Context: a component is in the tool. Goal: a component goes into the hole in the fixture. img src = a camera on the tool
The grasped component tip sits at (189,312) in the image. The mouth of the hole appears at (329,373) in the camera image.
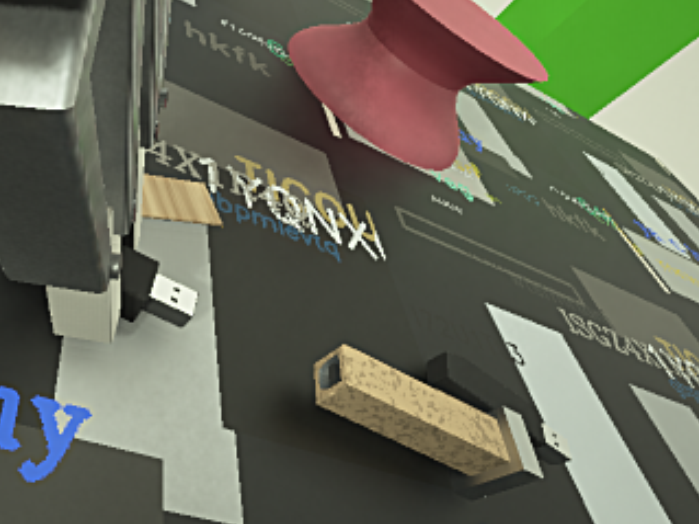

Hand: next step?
Swing the component's tail end 6° closer to the camera, pivoting on its tip. Move the component 1.4 mm up in the image and 2.9 mm closer to the camera. Then slide it straight in.
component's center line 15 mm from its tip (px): (136,287)
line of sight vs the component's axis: 77°
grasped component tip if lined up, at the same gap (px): (195,309)
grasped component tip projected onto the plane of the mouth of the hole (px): (321,375)
